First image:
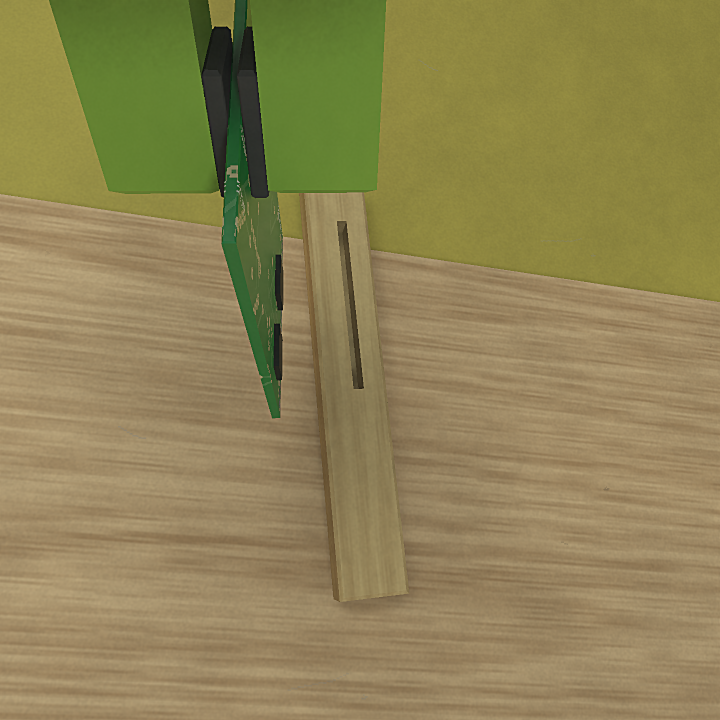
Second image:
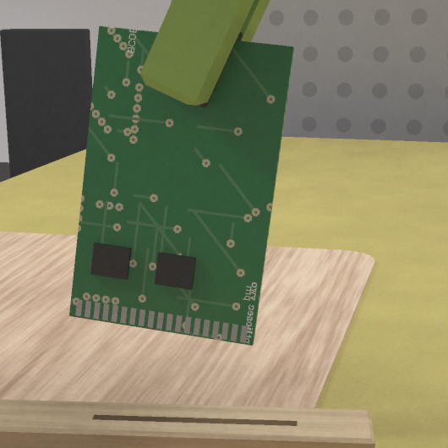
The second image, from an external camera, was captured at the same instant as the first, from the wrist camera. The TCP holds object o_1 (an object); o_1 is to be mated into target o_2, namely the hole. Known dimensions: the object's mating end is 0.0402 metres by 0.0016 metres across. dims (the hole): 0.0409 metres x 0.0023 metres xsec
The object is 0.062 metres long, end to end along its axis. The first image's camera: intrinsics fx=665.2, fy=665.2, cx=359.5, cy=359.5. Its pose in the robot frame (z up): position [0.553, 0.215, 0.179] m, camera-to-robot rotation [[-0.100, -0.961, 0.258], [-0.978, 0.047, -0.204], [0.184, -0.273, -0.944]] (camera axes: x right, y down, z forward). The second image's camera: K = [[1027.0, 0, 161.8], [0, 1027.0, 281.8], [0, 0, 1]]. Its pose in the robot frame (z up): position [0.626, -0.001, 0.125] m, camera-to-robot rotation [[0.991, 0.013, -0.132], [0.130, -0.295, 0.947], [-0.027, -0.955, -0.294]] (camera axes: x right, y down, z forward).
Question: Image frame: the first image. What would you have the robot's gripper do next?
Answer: Tilt the object's rear end 10° to the right and 4° nearer to the camera, pivoting on its tip. Twist it 5° anticlockwise, as seen from its rear end. Shift the object 13.0 mm to the right and 15.1 mm further from the camera. Then push it straight in.
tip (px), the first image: (277, 323)
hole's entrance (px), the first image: (349, 302)
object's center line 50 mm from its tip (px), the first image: (248, 160)
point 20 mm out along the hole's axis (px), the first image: (366, 266)
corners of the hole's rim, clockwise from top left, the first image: (336, 221), (346, 221), (363, 388), (353, 389)
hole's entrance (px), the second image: (193, 420)
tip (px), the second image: (160, 330)
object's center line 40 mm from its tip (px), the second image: (182, 142)
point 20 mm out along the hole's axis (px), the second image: (191, 325)
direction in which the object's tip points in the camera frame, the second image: [-0.12, 0.98, 0.18]
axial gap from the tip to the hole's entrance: 12.5 mm
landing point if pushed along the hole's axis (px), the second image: (161, 384)
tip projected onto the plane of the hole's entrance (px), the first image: (274, 341)
